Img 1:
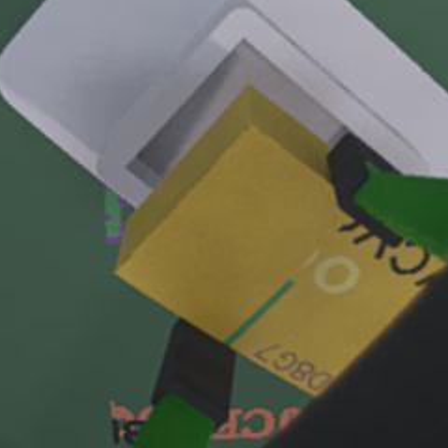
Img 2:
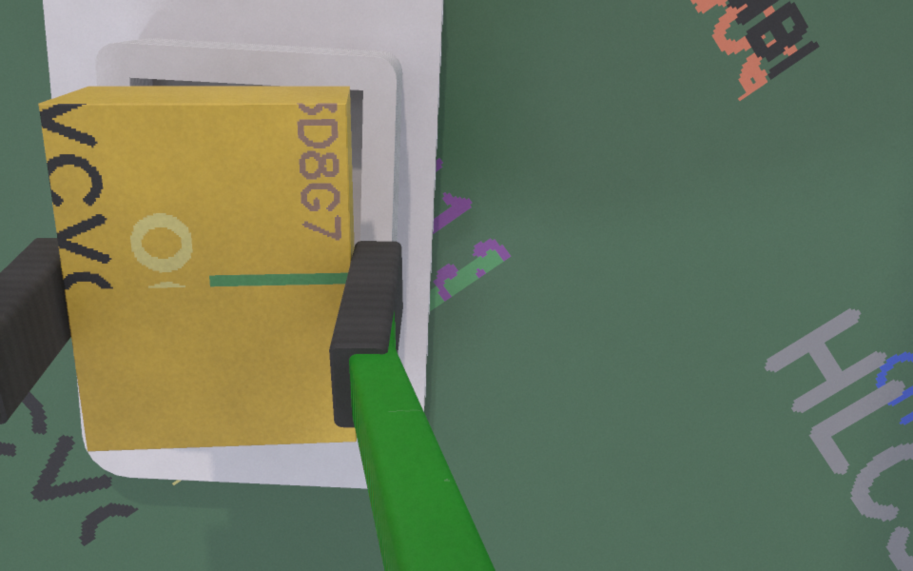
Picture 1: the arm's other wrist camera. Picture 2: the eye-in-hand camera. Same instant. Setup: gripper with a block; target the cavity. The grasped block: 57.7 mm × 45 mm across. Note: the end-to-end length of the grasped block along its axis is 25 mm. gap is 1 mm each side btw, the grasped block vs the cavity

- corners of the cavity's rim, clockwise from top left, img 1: [243, 37], [405, 175], [290, 292], [124, 167]
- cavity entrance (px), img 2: [249, 227]
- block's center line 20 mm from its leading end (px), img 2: [215, 277]
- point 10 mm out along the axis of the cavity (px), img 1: [272, 188]
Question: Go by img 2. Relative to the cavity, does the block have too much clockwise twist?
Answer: No.
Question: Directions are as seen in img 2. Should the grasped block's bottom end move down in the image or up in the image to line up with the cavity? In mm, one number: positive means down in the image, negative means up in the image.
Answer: 2.8
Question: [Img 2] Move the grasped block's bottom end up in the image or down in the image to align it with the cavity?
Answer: down
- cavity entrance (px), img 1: [268, 174]
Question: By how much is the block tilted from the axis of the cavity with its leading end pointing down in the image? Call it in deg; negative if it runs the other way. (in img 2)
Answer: 0
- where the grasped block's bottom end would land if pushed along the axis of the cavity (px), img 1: [270, 186]
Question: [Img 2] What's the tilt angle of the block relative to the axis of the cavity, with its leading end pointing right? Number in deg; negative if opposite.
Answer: -5
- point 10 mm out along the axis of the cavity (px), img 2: [238, 240]
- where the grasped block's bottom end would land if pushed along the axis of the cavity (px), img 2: [259, 214]
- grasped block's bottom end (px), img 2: [232, 244]
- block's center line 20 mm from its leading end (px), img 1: [287, 267]
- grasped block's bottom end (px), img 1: [281, 222]
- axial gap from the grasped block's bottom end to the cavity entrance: 23.0 mm
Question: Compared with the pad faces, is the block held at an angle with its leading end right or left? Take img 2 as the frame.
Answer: left
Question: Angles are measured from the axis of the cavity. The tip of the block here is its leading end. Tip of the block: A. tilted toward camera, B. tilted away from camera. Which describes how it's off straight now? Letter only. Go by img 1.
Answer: A
